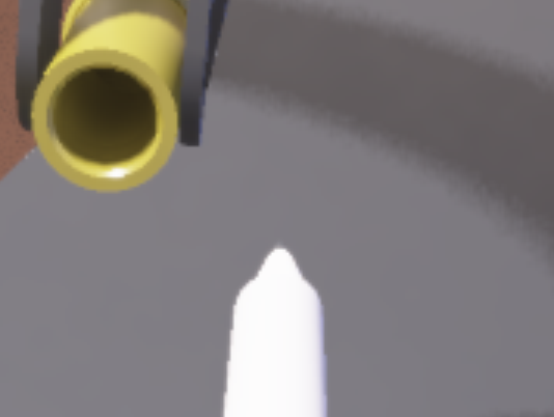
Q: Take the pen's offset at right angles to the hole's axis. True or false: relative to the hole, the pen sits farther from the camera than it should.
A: True
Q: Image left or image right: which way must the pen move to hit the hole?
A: Image left
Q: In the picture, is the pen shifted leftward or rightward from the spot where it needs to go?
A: It's shifted rightward.
